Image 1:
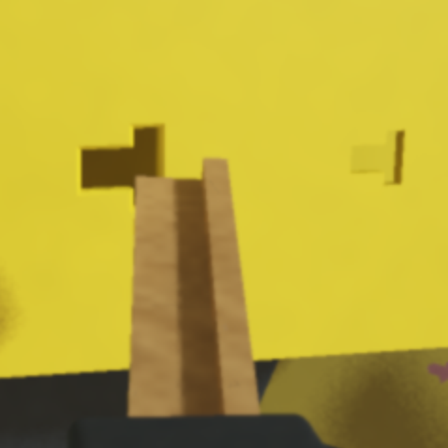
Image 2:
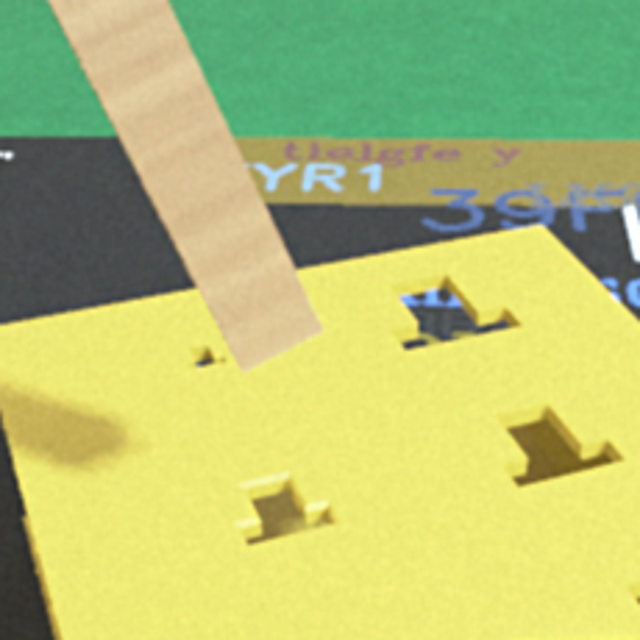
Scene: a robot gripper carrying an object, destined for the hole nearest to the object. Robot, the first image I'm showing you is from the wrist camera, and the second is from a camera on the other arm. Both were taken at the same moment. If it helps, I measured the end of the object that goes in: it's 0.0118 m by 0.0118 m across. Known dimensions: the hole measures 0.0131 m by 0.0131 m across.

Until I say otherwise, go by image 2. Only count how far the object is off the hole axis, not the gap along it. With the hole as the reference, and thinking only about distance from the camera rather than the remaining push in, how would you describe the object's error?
Closer to the camera than the target

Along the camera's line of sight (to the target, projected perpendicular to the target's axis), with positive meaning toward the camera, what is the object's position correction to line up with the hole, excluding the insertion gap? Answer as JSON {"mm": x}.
{"mm": -1.0}

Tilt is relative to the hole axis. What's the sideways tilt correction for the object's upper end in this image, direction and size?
Right, 21°

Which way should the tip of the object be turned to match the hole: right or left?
Left

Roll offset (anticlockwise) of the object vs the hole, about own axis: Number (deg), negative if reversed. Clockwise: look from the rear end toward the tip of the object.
0

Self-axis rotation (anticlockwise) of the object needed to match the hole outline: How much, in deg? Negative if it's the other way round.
0

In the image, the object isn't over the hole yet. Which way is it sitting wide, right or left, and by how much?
Right, 1.2 mm

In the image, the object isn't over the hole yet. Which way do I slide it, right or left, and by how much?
Left, 1.2 mm

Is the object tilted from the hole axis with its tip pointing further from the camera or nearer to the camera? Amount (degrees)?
nearer, 10 degrees

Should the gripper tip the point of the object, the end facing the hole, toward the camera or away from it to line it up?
Away from it
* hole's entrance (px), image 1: [121, 169]
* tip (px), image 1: [179, 196]
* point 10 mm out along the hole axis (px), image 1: [136, 179]
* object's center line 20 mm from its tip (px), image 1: [182, 275]
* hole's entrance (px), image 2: [278, 505]
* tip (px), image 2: [273, 339]
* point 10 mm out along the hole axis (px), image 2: [273, 450]
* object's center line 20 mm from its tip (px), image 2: [205, 203]
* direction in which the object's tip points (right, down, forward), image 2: [0.36, 0.79, 0.49]
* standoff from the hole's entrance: 28.8 mm
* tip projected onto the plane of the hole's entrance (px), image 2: [287, 509]
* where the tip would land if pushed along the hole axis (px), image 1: [129, 163]
